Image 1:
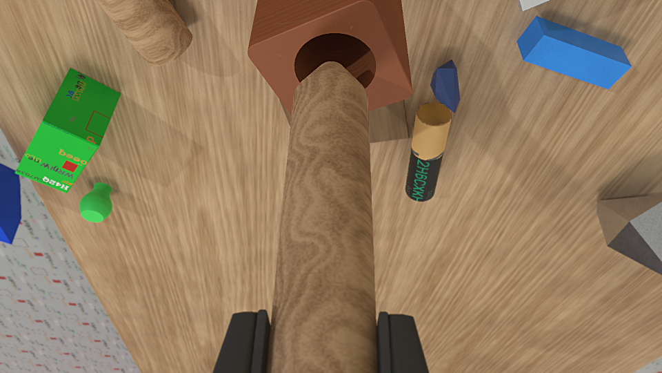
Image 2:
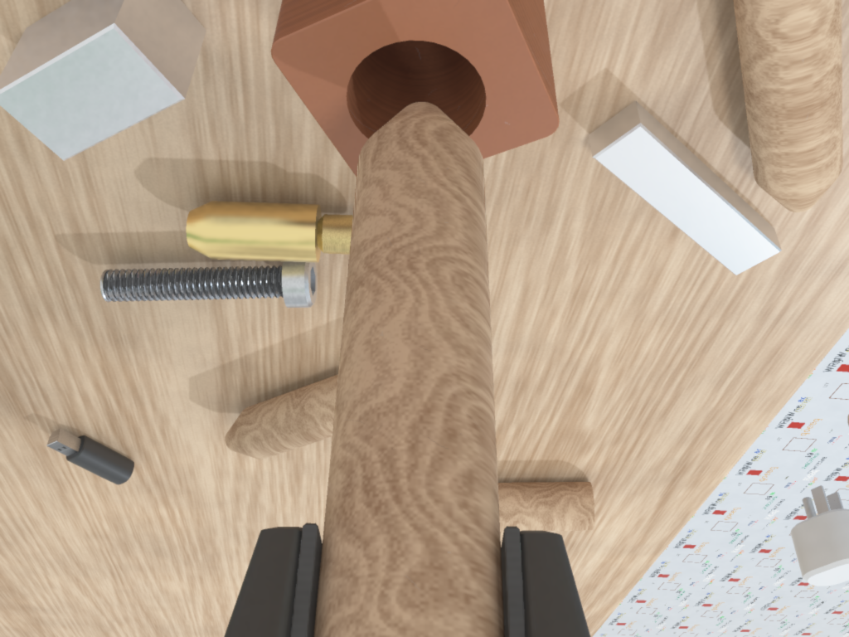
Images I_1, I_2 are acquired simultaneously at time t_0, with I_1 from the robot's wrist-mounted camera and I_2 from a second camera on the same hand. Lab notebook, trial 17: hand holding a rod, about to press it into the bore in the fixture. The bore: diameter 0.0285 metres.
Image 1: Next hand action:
It's lined up and straight, so push it straight in.
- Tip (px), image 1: (331, 72)
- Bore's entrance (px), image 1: (335, 68)
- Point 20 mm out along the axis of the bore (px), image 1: (334, 107)
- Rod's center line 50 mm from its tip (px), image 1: (327, 188)
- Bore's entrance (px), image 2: (416, 101)
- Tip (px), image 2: (421, 120)
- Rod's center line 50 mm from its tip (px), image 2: (417, 314)
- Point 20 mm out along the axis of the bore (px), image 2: (413, 167)
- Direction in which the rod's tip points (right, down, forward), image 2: [0.01, -0.79, 0.62]
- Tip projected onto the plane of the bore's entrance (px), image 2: (422, 107)
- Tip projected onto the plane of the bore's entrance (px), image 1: (331, 64)
